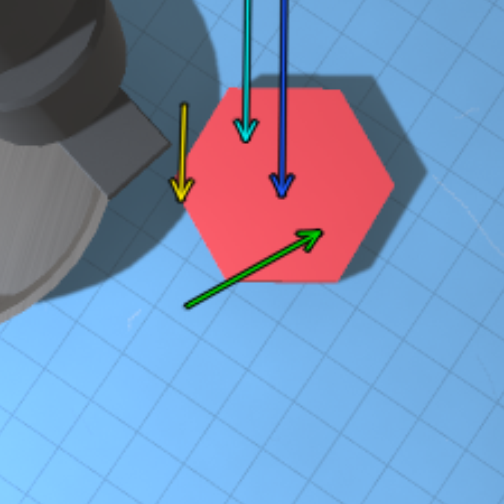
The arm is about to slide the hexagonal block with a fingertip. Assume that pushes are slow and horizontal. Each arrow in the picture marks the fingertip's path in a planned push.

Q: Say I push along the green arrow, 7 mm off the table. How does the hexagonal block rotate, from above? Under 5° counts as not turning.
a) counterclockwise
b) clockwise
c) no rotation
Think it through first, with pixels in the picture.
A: The push goes from (187, 306) to (318, 232).
In the picture, it goes mostly right.
The center of mass is at (282, 186).
The push's line passes below the center of mass.
Pushing right, below the center of mass, turns it counterclockwise.
Answer: a
